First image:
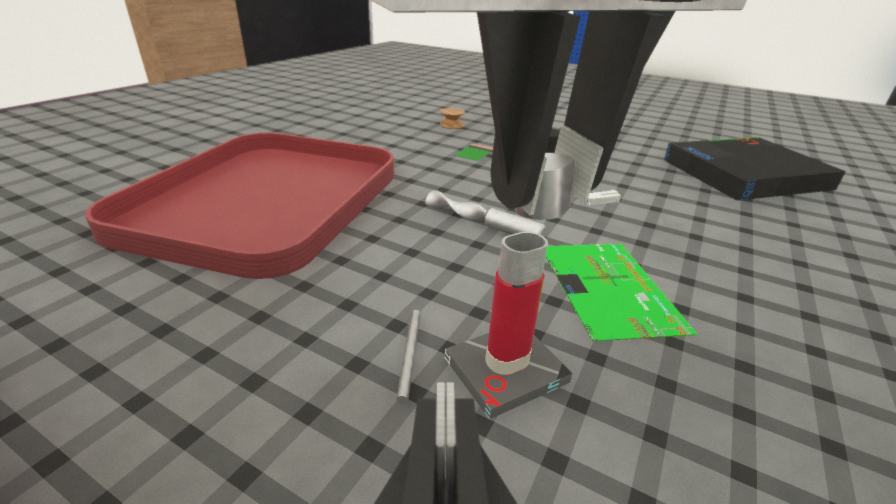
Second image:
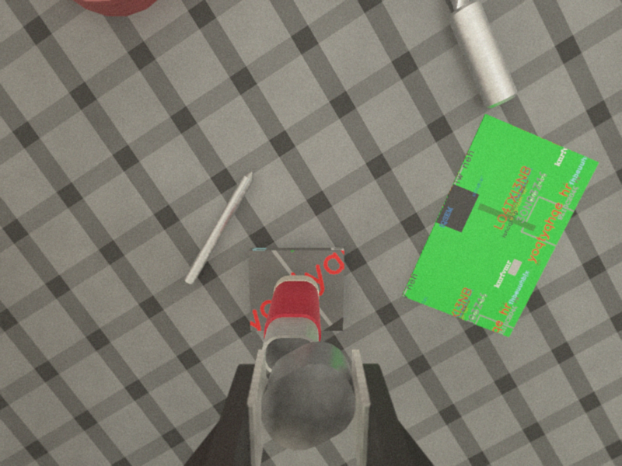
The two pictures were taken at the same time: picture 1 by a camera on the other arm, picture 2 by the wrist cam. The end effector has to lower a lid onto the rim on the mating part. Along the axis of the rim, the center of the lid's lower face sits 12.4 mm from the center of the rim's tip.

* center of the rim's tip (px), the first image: (525, 241)
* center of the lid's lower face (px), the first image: (542, 208)
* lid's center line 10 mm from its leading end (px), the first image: (543, 181)
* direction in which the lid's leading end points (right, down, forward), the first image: [0.06, 0.89, 0.44]
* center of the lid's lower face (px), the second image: (310, 377)
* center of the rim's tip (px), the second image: (290, 355)
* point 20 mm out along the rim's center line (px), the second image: (287, 393)
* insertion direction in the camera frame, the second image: [-0.01, -0.18, 0.98]
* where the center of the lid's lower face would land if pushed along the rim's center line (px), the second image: (310, 355)
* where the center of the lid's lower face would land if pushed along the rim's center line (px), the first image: (537, 238)
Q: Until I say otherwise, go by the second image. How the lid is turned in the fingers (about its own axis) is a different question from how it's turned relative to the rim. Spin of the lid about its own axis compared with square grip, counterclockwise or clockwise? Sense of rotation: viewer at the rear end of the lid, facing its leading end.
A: counterclockwise
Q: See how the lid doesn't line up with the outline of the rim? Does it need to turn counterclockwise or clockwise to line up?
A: clockwise
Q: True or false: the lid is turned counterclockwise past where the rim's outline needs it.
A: True
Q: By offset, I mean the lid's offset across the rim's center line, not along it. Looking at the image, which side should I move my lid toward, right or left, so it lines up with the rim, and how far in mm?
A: Left, 5.8 mm
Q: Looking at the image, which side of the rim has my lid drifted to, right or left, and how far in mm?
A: Right, 5.8 mm
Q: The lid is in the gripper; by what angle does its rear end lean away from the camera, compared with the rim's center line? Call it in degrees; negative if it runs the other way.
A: -8
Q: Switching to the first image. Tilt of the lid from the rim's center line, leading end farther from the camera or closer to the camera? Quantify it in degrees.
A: closer, 4°
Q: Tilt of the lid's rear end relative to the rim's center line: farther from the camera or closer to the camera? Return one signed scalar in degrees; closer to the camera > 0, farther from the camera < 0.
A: -4
